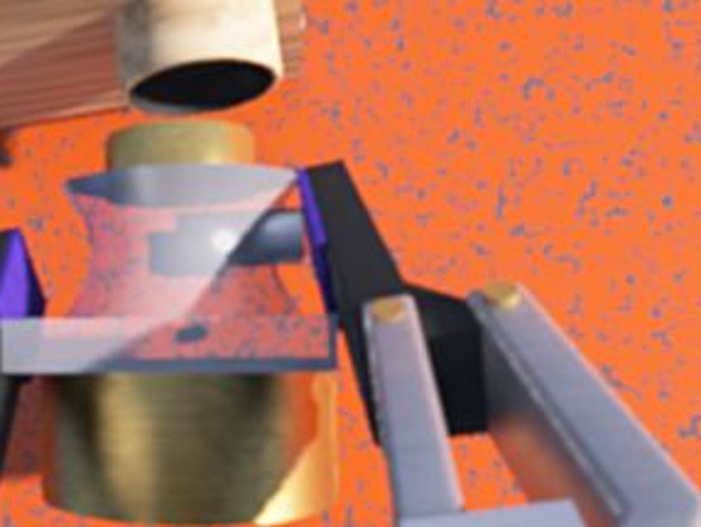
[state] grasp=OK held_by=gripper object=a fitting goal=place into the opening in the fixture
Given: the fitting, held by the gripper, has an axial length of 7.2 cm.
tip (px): x=177, y=135
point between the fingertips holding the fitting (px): x=163, y=239
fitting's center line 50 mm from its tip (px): x=184, y=380
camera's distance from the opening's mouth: 19.0 cm
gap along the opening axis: 11.8 mm
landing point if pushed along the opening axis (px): x=172, y=82
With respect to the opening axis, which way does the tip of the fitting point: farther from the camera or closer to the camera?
closer
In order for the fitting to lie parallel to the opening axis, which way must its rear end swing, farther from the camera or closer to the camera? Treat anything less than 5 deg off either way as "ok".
closer
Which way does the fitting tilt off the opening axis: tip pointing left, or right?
right
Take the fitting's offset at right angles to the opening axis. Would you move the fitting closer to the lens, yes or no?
No
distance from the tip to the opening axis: 8.7 mm
